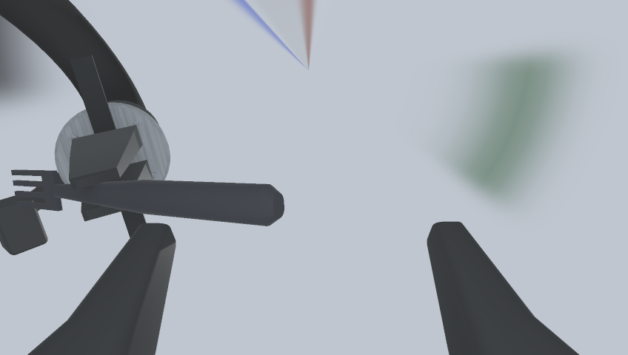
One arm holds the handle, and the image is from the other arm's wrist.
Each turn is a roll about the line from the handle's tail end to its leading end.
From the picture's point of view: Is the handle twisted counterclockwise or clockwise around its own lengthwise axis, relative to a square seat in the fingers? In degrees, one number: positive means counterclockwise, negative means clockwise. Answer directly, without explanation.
-11
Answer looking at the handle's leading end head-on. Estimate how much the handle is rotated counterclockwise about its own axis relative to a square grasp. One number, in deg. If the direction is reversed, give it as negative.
-11
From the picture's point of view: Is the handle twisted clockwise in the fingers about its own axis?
yes
